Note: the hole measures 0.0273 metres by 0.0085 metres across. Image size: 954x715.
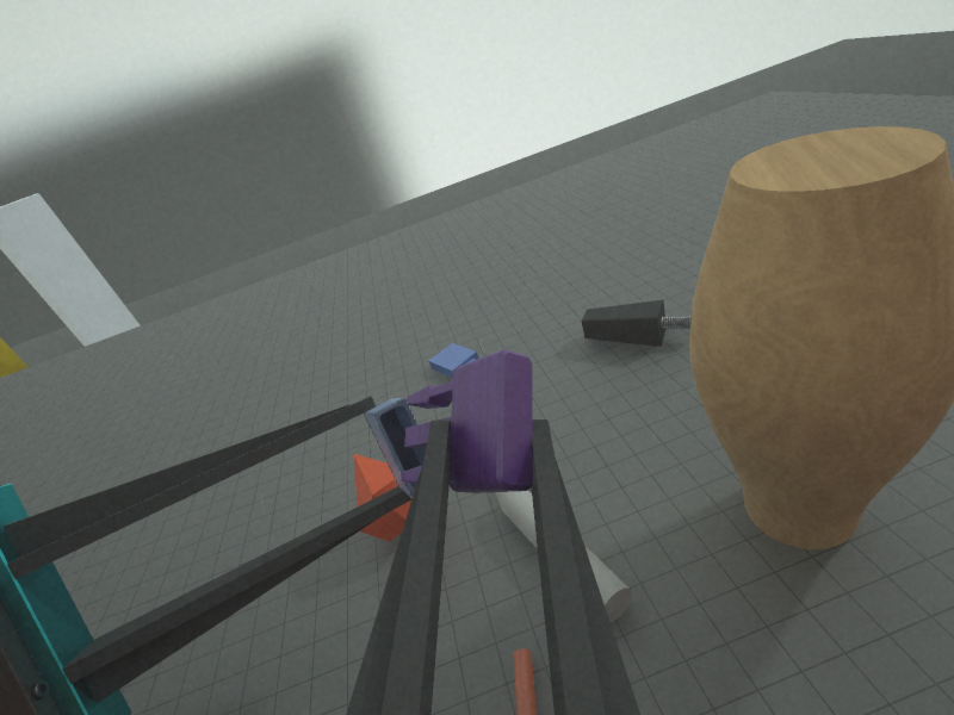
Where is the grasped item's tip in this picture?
[415, 439]
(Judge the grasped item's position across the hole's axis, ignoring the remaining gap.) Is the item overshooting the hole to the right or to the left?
left
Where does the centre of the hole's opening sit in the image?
[409, 448]
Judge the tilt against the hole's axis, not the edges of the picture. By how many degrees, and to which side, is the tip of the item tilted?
19.8° to the left
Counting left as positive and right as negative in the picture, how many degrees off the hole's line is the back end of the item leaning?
-19.8°
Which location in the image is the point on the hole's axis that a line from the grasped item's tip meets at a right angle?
[421, 454]
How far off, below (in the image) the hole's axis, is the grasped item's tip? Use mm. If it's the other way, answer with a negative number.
-4.2
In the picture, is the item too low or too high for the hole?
It's too high in the picture.
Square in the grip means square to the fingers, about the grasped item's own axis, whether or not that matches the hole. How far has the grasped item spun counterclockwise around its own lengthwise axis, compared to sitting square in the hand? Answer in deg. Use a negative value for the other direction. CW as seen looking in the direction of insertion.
-2.6
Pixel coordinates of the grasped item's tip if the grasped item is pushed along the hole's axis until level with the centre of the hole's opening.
[403, 435]
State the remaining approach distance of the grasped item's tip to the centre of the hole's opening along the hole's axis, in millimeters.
Hard to tell from nearly end-on: probably 13 to 30 mm. A look from the side would settle it.
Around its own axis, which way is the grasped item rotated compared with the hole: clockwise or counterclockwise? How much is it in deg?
34.0° clockwise
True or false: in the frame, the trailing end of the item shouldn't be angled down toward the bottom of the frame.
False
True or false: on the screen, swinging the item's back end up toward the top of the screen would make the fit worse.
True
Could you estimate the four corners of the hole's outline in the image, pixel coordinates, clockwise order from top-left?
[378, 415], [402, 403], [439, 480], [415, 493]
